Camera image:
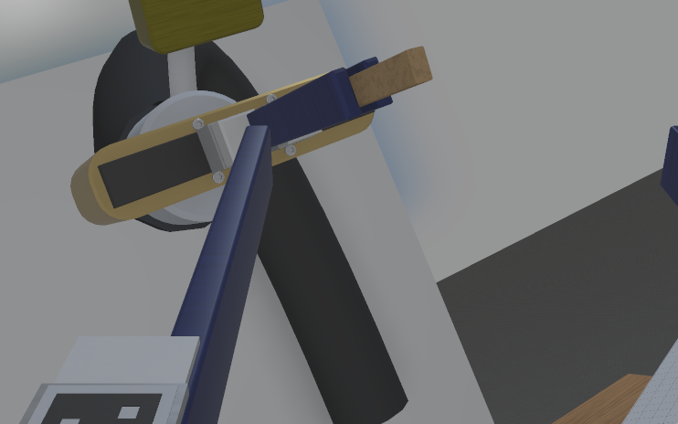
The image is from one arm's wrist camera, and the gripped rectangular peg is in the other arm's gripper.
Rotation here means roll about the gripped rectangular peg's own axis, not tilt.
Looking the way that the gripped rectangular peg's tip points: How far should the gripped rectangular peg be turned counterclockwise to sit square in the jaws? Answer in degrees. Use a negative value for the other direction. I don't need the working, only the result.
-4
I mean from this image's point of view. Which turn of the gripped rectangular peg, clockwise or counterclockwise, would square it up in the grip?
Counterclockwise
